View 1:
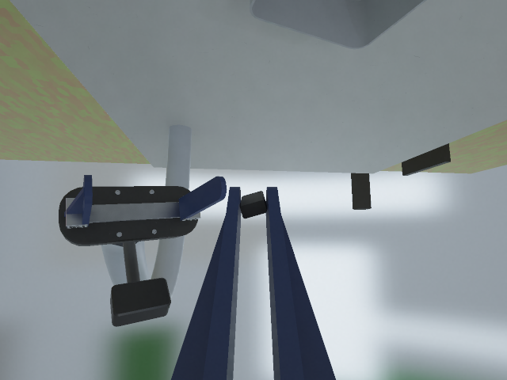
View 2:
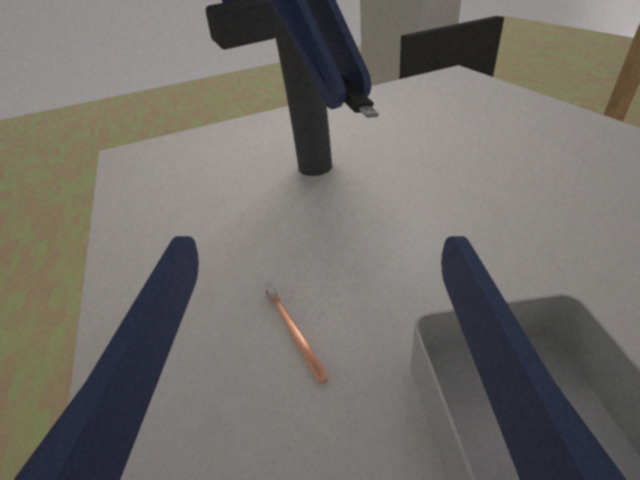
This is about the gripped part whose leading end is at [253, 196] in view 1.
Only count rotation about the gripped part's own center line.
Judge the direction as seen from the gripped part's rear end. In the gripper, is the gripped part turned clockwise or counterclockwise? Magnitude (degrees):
counterclockwise, 16 degrees

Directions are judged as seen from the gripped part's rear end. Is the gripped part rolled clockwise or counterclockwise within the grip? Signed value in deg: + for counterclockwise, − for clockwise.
16

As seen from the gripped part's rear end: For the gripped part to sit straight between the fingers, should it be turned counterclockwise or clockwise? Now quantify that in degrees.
clockwise, 16 degrees
